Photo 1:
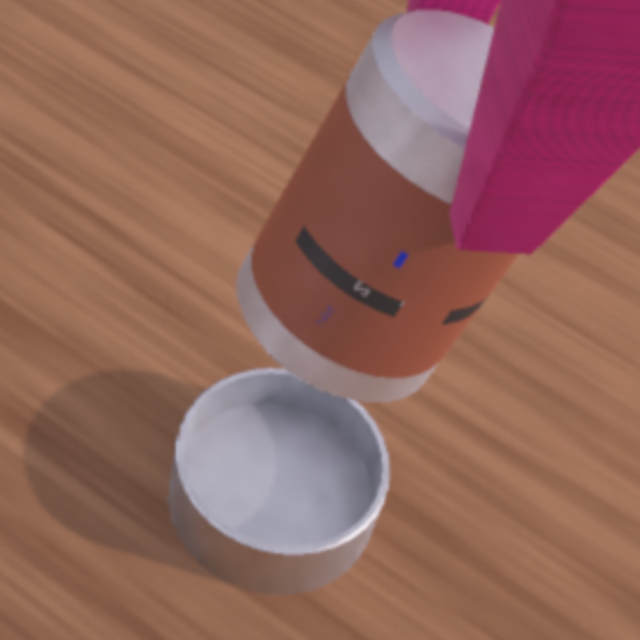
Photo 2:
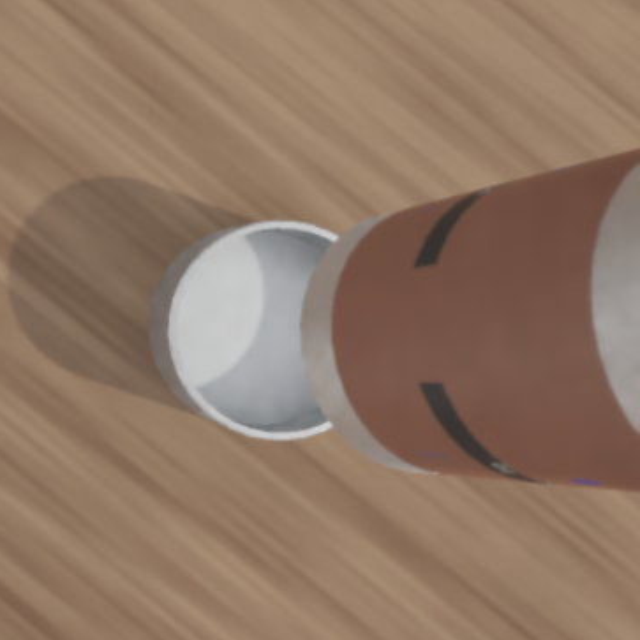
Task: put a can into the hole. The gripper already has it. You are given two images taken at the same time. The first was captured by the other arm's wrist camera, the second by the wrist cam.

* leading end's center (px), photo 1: [330, 325]
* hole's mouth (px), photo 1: [283, 455]
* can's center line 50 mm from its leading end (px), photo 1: [474, 104]
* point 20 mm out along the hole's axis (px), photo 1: [300, 396]
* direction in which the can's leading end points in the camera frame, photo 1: [-0.39, 0.70, 0.60]
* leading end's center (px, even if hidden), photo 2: [401, 341]
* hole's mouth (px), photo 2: [280, 330]
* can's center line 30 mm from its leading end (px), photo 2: [602, 325]
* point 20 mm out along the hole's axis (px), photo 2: [325, 335]
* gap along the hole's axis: 41.1 mm
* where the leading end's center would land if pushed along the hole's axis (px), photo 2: [291, 329]
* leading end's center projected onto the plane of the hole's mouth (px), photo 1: [293, 454]
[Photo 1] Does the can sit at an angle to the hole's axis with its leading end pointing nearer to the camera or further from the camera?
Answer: nearer
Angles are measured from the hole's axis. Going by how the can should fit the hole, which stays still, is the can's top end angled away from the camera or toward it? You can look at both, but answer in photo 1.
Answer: The top end is angled 11.7 degrees away from the camera.
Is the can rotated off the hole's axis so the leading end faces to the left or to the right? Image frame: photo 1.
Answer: left
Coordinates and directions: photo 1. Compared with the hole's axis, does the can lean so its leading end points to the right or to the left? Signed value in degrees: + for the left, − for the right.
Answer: 13.3
